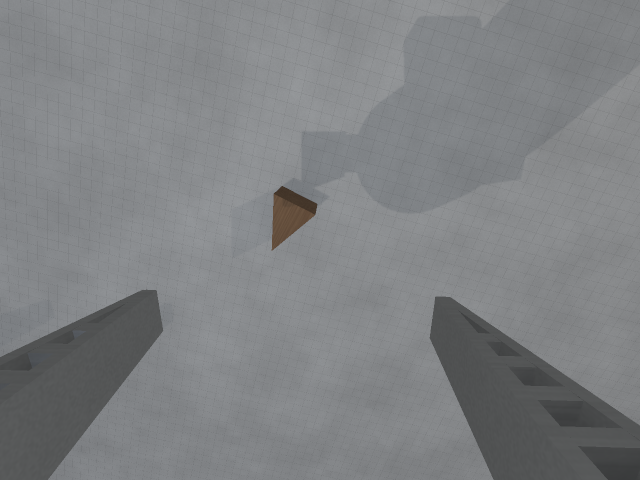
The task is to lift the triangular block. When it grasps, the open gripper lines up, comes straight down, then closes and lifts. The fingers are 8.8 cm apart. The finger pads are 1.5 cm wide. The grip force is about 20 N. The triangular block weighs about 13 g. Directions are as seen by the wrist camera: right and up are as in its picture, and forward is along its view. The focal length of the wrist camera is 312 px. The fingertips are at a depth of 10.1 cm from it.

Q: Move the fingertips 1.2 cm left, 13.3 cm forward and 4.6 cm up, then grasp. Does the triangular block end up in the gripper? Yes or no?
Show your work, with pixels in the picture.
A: Open fingertips: (234, 209) and (351, 211)
Their height above the table: 1.5 cm
Way in: clear.
The fingers overlap it by 2.4 cm from their tips.
Width at the pads: 2.8 cm
Once gripped, the pads press on it head-on.
Weight: about 13 g
Center of mass: (290, 214), 0.5 cm horizontally from the middle of where it's gripped
The pads can hold that.
Answer: Yes
